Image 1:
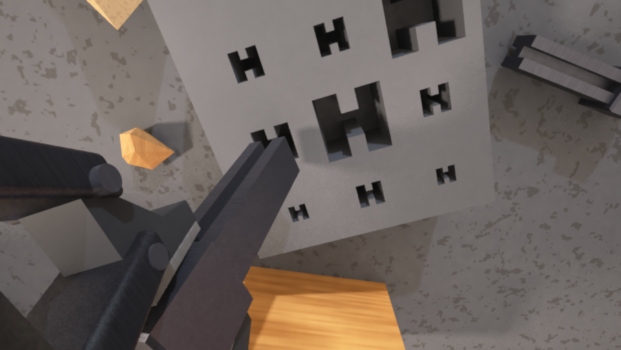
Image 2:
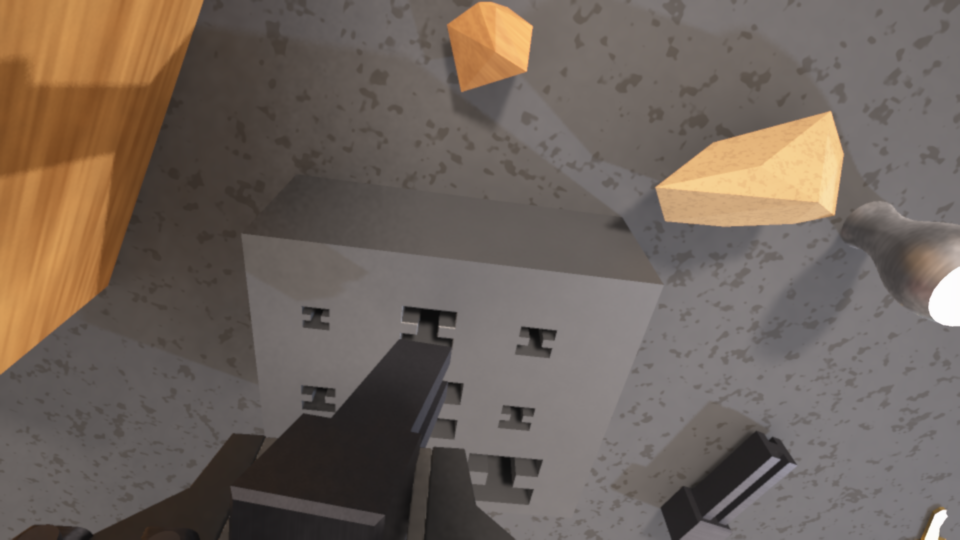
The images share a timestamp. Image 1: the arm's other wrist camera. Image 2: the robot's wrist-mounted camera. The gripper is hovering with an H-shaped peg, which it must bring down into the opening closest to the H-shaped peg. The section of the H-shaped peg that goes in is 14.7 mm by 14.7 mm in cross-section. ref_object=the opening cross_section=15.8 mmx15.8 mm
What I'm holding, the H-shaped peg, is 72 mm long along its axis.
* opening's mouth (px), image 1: (275, 145)
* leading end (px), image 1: (275, 156)
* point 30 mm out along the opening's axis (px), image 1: (265, 174)
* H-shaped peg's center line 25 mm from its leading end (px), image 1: (245, 201)
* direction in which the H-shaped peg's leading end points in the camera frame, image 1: [0.27, -0.59, 0.76]
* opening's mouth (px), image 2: (427, 330)
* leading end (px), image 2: (422, 368)
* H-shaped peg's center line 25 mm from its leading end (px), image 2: (398, 409)
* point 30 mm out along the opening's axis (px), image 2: (417, 406)
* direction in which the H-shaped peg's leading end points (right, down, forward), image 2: [0.11, -0.17, 0.98]
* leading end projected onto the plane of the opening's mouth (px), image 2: (427, 334)
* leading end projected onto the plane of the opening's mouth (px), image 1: (278, 144)
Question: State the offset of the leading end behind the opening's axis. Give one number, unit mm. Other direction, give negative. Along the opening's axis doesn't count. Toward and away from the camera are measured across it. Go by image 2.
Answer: 1.6
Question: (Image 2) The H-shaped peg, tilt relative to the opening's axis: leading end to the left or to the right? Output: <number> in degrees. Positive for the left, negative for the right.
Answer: -10
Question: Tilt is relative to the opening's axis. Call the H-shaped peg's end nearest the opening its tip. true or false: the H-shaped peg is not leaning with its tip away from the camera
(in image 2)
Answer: false
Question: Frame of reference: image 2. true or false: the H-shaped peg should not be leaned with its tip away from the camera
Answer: true
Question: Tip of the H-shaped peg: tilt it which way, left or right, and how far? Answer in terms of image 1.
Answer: 10° to the left
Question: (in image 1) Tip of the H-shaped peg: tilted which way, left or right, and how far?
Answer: 10° to the right
